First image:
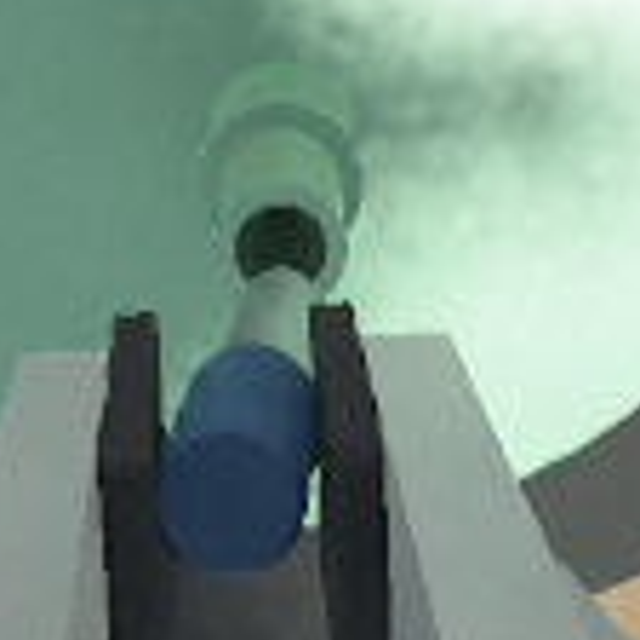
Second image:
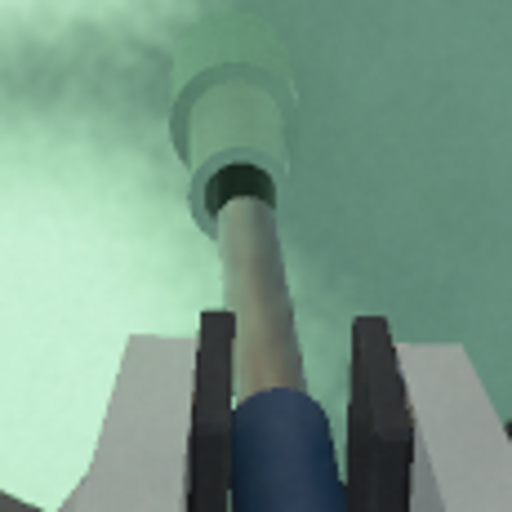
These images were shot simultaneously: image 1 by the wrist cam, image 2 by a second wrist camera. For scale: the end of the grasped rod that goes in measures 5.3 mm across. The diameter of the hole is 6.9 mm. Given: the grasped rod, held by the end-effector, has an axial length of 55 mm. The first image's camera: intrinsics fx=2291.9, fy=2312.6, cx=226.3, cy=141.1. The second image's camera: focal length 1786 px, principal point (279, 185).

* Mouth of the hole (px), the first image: (280, 249)
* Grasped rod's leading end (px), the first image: (280, 306)
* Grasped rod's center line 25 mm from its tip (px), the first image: (261, 376)
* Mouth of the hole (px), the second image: (240, 197)
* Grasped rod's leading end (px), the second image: (245, 224)
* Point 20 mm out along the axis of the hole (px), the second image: (246, 273)
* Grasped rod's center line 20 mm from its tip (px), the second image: (262, 332)
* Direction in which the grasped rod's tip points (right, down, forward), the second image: [-0.08, -0.39, 0.92]
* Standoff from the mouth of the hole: 12 mm
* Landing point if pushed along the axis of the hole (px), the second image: (242, 183)
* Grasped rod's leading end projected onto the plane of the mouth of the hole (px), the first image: (280, 267)

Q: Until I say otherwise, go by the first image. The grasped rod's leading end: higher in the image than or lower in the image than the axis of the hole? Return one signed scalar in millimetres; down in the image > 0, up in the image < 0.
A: +1

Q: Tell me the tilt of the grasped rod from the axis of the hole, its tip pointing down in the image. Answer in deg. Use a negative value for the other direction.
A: +5

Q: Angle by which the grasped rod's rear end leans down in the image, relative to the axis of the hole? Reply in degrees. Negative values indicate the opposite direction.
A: -5

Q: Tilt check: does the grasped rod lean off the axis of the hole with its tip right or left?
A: Right
